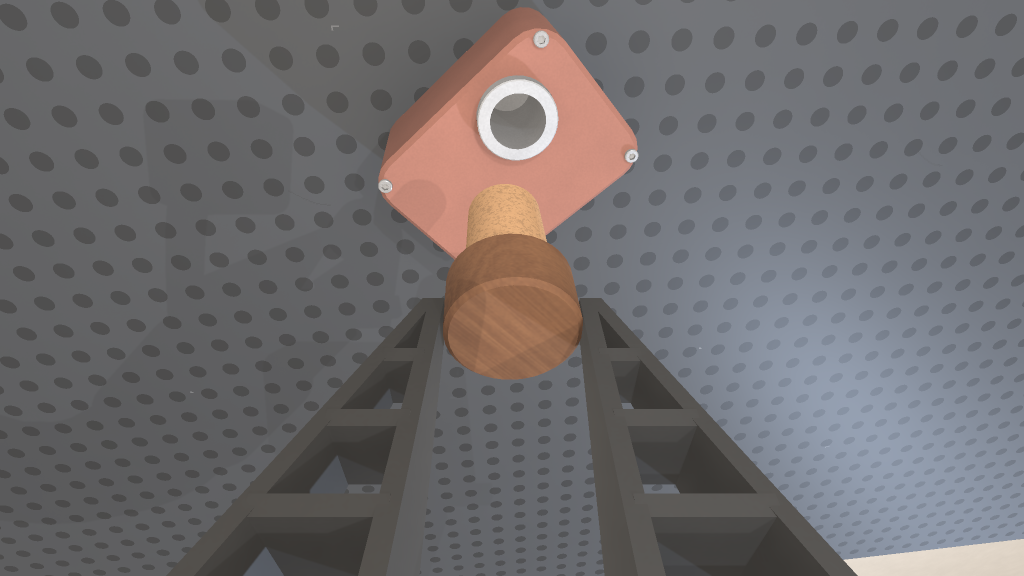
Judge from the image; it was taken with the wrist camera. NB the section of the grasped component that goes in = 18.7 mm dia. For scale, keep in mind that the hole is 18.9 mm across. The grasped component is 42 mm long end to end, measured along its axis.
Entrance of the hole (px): (518, 122)
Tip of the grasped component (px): (504, 216)
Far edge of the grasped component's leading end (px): (512, 244)
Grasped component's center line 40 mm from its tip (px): (513, 327)
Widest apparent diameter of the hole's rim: 57 px
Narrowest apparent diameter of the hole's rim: 55 px
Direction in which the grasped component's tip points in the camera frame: [-0.05, -0.63, 0.77]
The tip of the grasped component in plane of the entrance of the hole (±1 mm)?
No
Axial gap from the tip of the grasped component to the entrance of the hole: 59.3 mm
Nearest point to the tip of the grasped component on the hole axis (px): (544, 203)
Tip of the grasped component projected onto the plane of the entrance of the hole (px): (488, 132)
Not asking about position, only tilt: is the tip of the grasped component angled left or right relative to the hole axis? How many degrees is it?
Right, 3 degrees
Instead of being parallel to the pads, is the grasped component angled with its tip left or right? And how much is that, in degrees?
Left, 3 degrees
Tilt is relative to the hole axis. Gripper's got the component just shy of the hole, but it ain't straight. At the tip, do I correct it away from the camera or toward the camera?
Away
